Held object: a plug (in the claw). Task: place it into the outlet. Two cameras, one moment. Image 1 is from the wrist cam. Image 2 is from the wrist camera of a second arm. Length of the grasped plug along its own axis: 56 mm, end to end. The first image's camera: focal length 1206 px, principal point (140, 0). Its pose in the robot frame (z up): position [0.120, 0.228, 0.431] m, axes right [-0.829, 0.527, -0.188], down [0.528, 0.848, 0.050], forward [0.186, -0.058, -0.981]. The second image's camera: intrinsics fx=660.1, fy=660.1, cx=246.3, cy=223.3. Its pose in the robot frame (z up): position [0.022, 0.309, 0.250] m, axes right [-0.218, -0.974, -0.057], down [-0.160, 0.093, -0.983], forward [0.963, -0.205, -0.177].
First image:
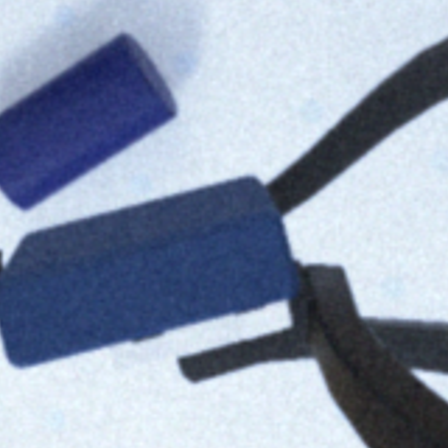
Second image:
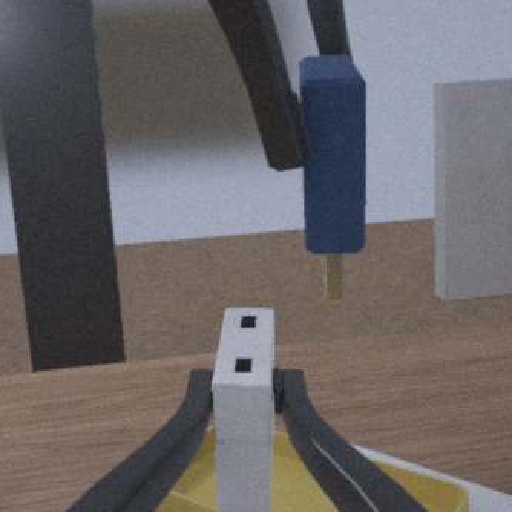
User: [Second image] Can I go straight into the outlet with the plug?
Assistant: No. Swing the plug's tail end 3 degrees right, pivoting on its tip. Shift the plug 22.9 mm left and 4.0 mm towards the camera. Then push it straight in.

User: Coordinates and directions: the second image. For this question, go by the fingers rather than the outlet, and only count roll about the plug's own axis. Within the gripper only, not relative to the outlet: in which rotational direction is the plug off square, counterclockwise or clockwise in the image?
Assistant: Counterclockwise
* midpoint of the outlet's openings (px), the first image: (196, 315)
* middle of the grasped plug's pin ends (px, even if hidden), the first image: (149, 223)
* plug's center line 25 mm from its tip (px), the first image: (147, 249)
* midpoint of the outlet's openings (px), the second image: (246, 342)
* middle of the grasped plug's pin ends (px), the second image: (331, 277)
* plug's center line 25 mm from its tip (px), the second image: (330, 188)
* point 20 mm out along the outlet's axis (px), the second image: (245, 276)
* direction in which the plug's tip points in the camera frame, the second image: [0.06, 0.94, 0.35]
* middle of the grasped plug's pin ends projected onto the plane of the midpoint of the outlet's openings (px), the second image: (329, 336)
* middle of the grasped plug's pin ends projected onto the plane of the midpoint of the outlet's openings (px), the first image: (149, 212)
